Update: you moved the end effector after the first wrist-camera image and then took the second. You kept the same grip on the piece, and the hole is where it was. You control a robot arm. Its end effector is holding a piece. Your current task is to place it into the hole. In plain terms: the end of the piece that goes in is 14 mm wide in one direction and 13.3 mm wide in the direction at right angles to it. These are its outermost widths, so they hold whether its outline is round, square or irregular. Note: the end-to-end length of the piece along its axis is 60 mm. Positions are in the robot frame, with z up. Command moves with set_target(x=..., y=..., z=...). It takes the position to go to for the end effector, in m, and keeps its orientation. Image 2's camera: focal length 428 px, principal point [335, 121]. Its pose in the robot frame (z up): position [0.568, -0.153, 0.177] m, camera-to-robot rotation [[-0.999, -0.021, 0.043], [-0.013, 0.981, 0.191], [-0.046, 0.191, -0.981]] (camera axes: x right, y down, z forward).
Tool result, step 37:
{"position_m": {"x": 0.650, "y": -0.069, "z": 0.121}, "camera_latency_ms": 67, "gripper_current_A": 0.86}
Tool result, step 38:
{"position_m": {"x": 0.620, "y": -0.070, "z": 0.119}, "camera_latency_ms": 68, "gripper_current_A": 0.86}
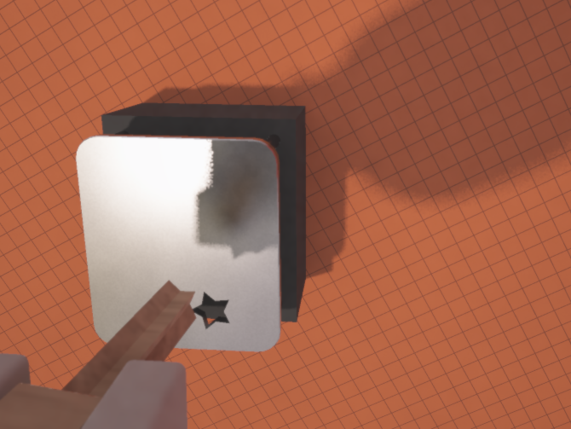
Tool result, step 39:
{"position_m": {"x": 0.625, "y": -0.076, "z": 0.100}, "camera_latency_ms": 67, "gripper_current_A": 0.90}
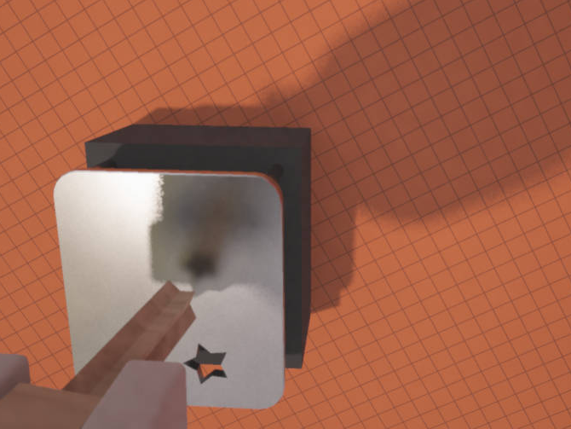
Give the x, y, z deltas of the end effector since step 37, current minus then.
{"x": -0.025, "y": -0.007, "z": -0.021}
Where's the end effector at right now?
{"x": 0.625, "y": -0.076, "z": 0.100}
